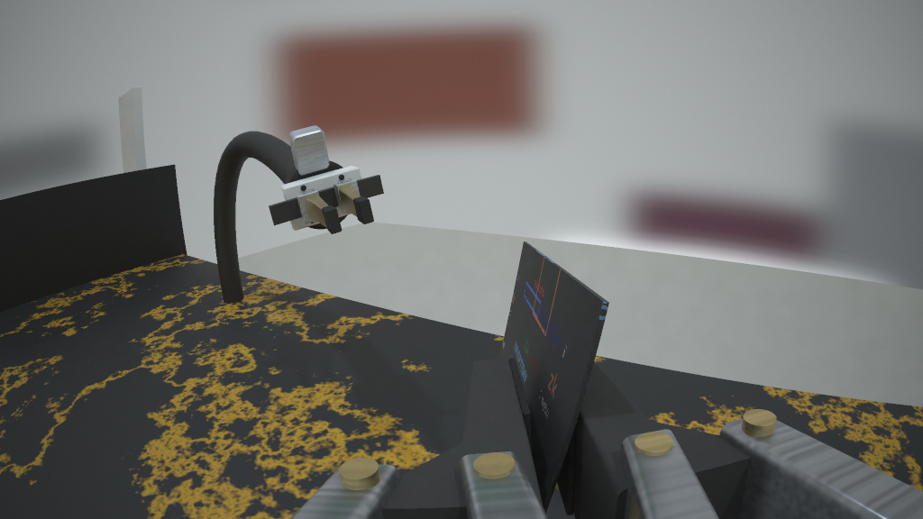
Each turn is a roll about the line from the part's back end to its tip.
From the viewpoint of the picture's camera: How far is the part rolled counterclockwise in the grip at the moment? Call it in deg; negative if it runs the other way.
-15
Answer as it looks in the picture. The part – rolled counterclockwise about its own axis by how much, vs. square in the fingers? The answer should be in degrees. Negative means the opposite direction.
-15
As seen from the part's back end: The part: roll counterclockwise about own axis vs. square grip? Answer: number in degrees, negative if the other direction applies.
-15
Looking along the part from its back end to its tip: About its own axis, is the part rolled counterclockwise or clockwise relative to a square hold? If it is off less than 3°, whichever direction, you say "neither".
clockwise
